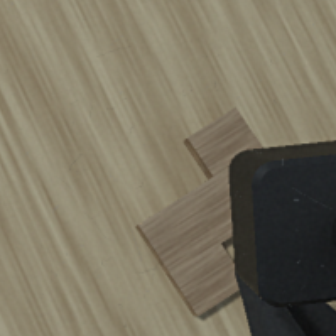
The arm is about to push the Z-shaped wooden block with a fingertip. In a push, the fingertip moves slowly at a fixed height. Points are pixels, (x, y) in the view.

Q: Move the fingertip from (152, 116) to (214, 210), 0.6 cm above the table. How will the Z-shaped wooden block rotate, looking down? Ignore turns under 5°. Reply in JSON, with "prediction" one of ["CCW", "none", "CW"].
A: {"prediction": "none"}
